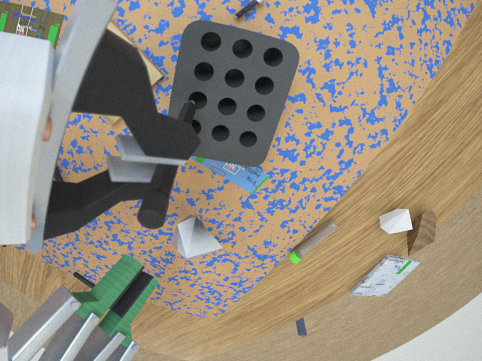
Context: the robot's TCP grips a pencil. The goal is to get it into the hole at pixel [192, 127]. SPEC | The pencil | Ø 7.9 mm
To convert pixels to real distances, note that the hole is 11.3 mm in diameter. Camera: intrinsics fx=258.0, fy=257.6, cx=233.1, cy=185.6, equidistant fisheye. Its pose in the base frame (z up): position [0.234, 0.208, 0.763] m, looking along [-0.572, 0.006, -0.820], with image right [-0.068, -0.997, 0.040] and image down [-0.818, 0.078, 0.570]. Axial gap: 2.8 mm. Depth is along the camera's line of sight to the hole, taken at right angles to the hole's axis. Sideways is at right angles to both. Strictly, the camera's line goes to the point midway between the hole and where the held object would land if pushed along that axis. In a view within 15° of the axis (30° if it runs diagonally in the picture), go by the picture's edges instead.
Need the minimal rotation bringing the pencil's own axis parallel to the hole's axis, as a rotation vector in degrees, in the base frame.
[2, 3, 0]
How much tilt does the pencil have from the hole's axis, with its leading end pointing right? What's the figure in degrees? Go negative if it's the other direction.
0
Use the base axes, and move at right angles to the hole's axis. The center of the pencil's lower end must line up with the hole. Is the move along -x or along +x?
-x
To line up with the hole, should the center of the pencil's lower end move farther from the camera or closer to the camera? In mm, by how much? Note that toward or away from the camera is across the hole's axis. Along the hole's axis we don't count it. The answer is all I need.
farther, 17.5 mm
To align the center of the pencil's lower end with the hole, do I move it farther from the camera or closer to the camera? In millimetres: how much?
farther, 17.5 mm
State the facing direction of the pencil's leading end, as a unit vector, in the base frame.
[0.06, -0.04, -1.00]
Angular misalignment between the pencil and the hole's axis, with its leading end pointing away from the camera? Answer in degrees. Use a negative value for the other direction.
-4
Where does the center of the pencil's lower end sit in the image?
[192, 100]
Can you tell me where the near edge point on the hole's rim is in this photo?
[194, 119]
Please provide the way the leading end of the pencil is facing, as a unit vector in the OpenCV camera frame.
[-0.01, -0.62, 0.79]
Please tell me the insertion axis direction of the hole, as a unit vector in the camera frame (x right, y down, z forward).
[-0.04, -0.57, 0.82]
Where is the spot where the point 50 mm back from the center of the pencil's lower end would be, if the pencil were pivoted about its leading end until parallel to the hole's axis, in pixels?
[180, 134]
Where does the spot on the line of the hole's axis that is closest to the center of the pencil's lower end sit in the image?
[191, 129]
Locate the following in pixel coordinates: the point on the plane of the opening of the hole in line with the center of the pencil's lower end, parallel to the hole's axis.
[193, 99]
